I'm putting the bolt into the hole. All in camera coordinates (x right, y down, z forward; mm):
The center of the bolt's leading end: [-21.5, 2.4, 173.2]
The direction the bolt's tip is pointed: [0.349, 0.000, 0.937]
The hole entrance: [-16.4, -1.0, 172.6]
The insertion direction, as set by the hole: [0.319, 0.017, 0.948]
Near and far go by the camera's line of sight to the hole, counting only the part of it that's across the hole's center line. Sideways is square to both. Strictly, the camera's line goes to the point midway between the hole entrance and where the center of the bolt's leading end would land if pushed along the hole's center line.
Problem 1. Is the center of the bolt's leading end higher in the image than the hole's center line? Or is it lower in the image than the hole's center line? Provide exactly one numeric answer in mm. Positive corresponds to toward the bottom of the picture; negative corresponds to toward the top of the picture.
+3.6
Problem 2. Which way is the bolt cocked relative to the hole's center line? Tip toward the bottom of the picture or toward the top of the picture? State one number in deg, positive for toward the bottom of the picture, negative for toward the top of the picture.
-1
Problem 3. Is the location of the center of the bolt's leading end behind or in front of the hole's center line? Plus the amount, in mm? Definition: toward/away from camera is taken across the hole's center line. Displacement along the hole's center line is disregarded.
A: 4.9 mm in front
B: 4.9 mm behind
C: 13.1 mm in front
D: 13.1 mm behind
B
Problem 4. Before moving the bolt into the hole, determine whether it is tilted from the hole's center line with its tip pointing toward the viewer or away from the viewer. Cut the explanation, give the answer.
Toward
